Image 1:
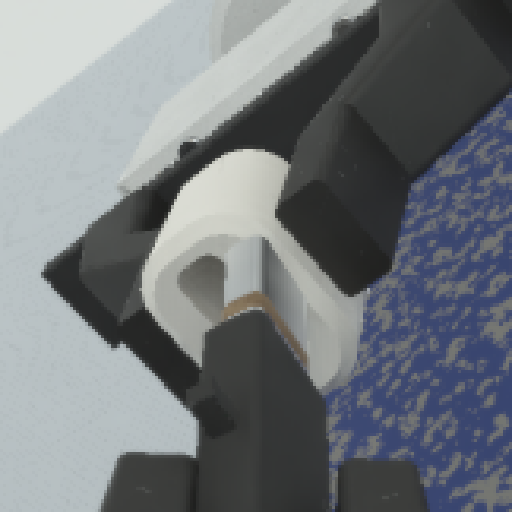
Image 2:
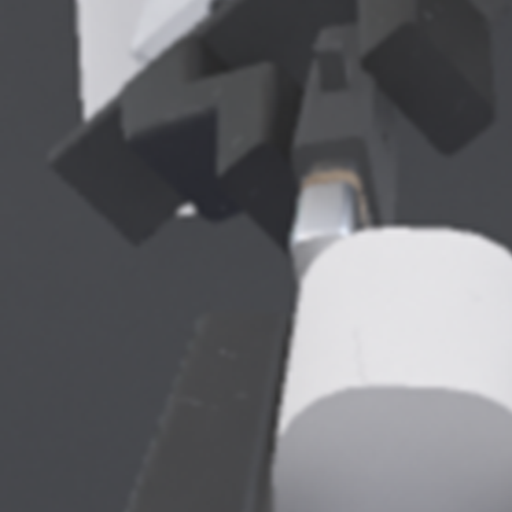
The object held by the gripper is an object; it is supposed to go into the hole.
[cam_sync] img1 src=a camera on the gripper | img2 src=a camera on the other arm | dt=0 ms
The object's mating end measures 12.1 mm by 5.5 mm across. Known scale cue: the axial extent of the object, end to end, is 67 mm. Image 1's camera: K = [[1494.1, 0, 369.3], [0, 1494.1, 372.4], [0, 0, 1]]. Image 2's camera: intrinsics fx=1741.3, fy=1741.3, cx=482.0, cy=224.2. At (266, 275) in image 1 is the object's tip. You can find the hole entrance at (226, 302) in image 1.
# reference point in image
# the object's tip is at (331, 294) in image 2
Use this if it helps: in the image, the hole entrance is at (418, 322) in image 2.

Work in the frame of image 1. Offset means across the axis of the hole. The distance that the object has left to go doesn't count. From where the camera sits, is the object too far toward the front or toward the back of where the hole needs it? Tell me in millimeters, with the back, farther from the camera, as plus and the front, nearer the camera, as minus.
-6.9 mm
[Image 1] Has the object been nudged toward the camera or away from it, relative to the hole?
Toward it
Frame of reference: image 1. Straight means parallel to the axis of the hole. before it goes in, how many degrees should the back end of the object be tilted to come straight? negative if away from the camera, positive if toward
+5°
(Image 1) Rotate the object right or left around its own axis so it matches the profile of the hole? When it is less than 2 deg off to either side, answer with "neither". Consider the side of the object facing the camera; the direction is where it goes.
left
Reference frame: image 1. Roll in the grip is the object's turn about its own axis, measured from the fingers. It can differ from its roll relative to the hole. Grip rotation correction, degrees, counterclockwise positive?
-31°
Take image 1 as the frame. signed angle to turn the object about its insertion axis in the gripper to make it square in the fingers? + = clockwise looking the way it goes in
+31°
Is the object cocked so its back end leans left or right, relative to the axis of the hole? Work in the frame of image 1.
right
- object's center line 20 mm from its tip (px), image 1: (266, 370)
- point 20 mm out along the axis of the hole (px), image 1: (200, 379)
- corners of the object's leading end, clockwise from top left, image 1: (224, 249), (261, 231), (308, 300), (271, 317)
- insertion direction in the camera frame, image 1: [0.07, -0.49, 0.87]
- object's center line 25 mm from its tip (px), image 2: (344, 200)
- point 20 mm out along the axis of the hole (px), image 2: (423, 210)
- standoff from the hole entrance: 2.9 mm
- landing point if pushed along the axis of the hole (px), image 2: (328, 312)
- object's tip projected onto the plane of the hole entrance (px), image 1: (269, 265)
